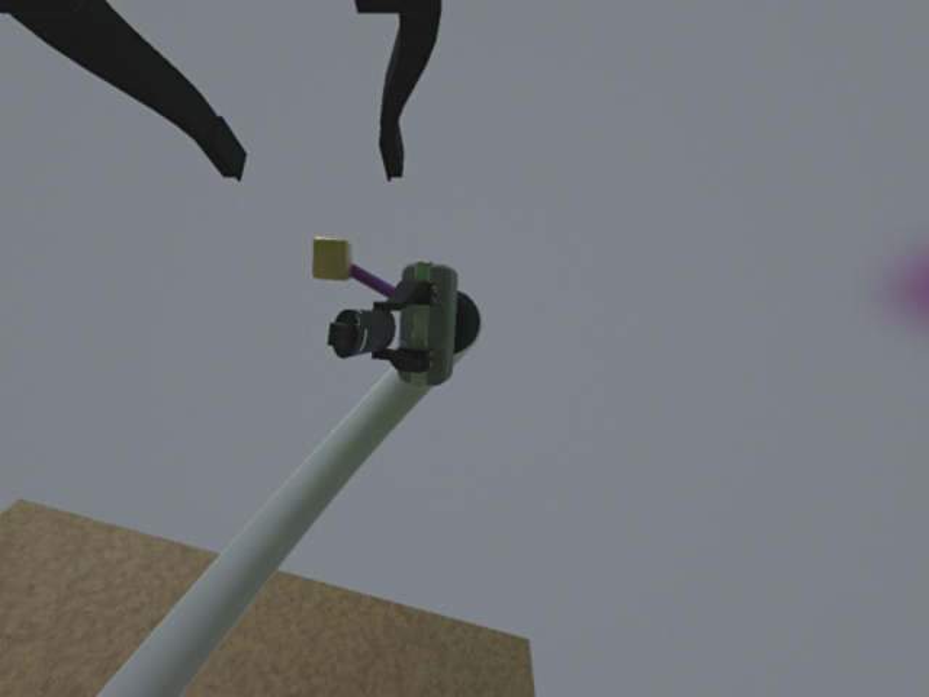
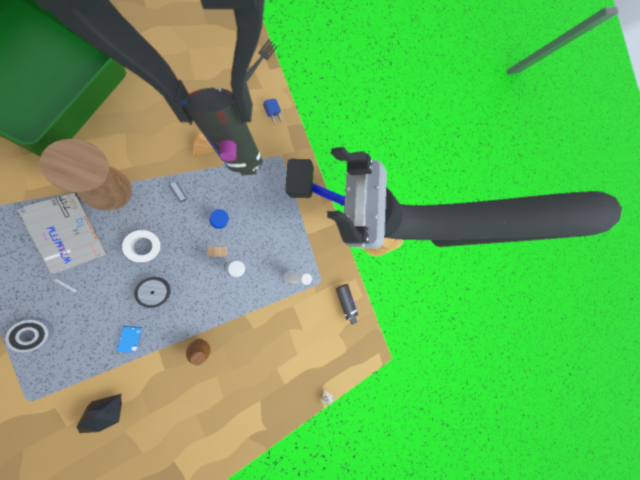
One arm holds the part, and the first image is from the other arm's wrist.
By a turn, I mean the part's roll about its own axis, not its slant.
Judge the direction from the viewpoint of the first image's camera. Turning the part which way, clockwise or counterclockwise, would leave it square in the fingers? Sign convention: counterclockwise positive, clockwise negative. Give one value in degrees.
5

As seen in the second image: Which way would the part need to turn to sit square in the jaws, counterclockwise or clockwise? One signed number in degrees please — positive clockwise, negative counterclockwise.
5

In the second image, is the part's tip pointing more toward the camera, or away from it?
away
